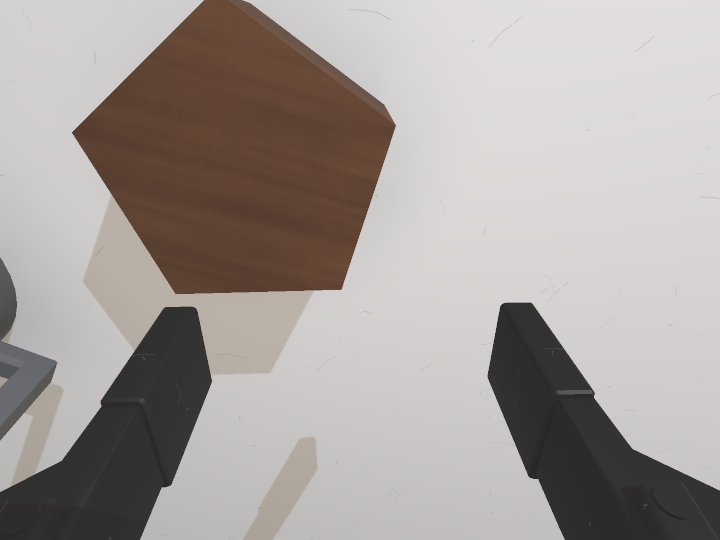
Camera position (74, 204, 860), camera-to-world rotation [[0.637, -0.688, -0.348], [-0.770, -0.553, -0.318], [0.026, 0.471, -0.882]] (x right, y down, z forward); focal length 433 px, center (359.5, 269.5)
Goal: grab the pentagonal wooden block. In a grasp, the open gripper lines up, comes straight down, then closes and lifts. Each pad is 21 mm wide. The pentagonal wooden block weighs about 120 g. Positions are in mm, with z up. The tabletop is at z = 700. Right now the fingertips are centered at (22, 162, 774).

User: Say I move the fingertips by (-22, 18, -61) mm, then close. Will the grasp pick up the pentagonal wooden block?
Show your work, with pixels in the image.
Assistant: Open fingertips: (180, 256) and (370, 254)
Their height above the table: 13 mm
Way in: clear.
The fingers overlap it by 29 mm from their tips.
Width at the pads: 57 mm
Once gripped, the pads press on it about 20° from head-on.
Weight: about 120 g
Center of mass: (256, 161), 34 mm horizontally from the middle of where it's gripped
The pads can hold that.
Answer: Yes

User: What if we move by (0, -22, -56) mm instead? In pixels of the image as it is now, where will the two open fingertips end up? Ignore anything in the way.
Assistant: (300, 281) and (487, 279)

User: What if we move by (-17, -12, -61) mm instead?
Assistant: (255, 291) and (435, 289)

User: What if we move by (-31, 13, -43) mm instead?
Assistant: (163, 305) and (367, 303)

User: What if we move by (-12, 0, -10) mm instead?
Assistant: (194, 350) and (450, 346)
